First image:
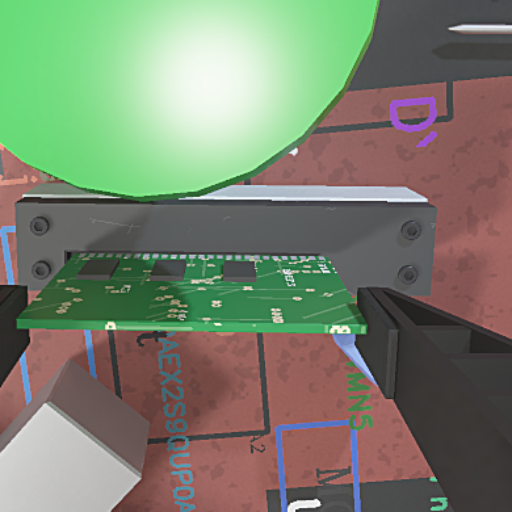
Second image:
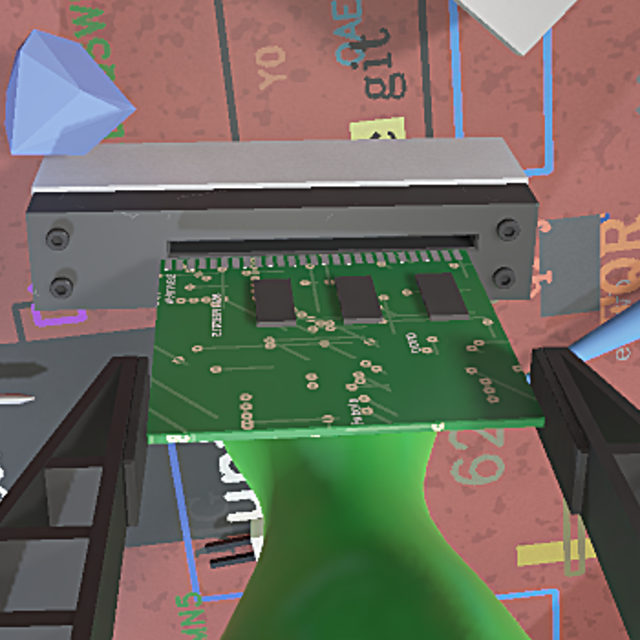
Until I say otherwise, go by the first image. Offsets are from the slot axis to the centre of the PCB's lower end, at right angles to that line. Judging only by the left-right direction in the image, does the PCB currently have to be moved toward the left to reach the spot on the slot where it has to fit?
Yes
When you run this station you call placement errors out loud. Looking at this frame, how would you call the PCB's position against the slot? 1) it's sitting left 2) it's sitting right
2
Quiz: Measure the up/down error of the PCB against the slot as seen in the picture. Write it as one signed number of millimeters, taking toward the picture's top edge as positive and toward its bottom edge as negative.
+1.0 mm
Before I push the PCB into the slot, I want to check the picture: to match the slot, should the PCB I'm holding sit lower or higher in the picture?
lower
